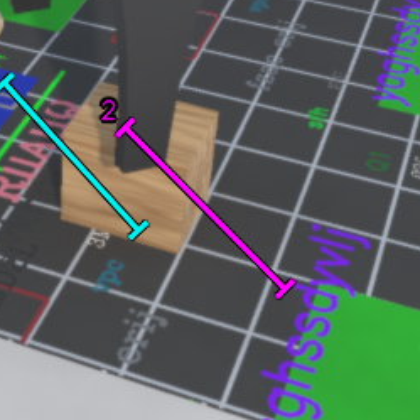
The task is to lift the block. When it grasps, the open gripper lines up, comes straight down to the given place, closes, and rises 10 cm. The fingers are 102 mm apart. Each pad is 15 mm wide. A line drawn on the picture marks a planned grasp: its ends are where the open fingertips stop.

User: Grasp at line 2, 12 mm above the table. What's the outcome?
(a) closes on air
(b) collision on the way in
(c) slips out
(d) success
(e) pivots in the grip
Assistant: c
